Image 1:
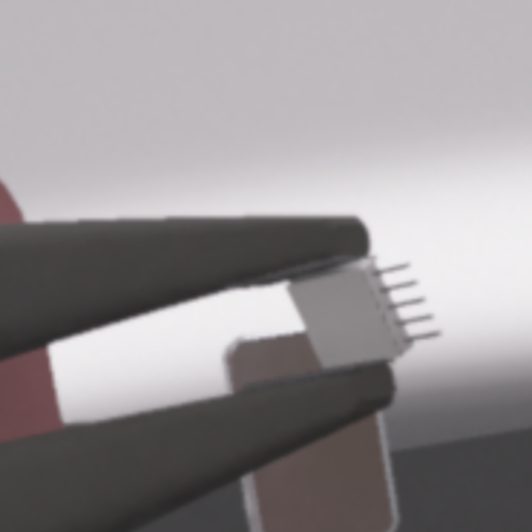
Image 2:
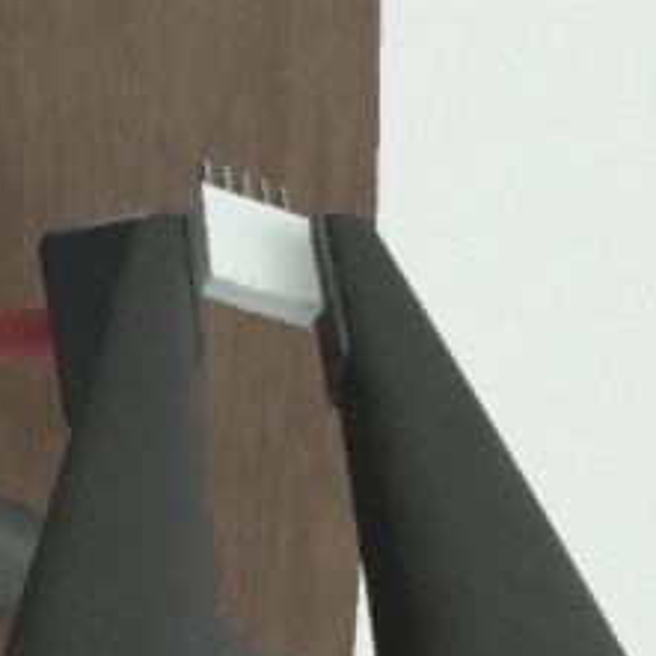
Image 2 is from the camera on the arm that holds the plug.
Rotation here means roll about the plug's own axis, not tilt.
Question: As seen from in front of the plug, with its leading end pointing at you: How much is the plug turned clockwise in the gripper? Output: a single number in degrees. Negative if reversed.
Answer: -22.5
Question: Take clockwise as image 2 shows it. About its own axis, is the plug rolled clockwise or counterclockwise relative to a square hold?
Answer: Clockwise
